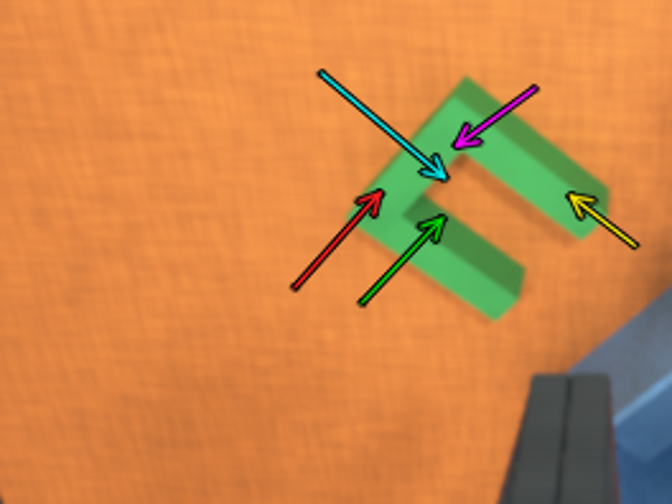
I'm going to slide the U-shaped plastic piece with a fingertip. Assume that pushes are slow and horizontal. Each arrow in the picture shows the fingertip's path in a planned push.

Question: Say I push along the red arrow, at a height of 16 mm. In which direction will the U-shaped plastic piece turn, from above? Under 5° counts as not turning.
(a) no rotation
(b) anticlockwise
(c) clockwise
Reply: c
